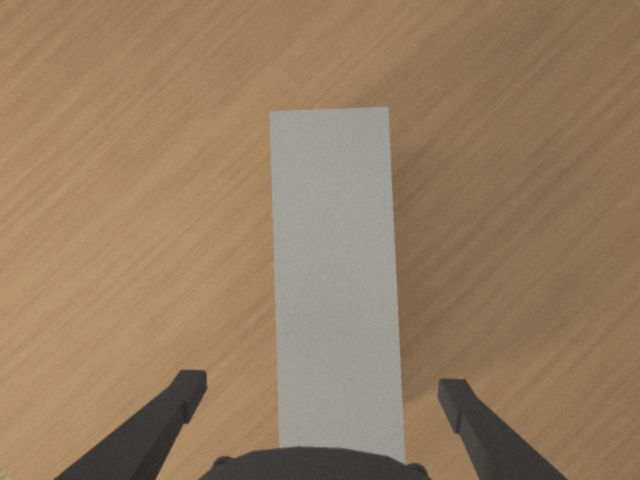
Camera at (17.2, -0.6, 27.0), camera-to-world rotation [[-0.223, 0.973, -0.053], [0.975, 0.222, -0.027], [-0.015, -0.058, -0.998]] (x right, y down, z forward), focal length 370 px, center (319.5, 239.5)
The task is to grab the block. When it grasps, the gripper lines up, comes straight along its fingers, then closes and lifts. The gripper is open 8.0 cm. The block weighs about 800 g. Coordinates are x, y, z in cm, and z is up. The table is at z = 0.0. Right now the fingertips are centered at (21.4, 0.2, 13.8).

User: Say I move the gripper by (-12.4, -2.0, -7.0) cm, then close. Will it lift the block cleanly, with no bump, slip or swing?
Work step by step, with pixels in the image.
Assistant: Open fingertips: (266, 110) and (410, 113)
Their height above the table: 6.8 cm
Way in: clear.
The fingers overlap it by 0.4 cm from their tips.
Width at the pads: 6.4 cm
Once gripped, the pads press on it head-on.
Weight: about 800 g
Center of mass: (334, 281)
That's more twist than the pads can resist.
Answer: No.
